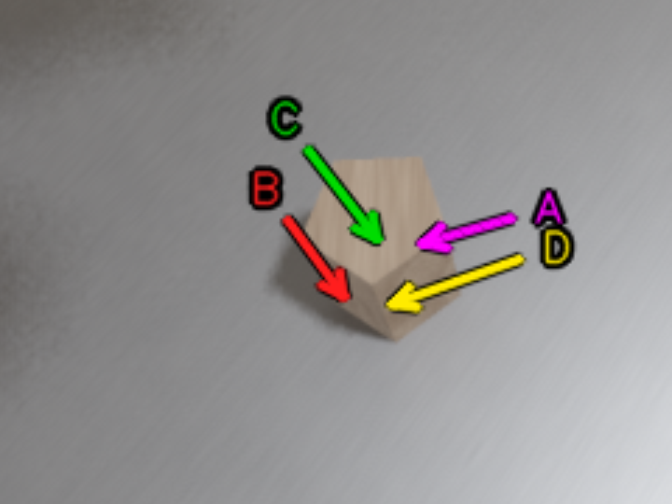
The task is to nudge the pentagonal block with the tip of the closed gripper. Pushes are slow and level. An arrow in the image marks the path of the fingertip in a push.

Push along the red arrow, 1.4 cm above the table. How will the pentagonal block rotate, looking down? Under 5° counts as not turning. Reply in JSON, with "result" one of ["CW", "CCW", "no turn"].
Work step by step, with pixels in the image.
The push goes from (287, 220) to (343, 296).
In the image, it goes mostly down.
The center of mass is at (387, 247). Projected to the push's height, it's at (391, 259).
The push's line passes left of the center of mass.
Pushing down, left of the center of mass, turns it counterclockwise.
Answer: {"result": "CCW"}
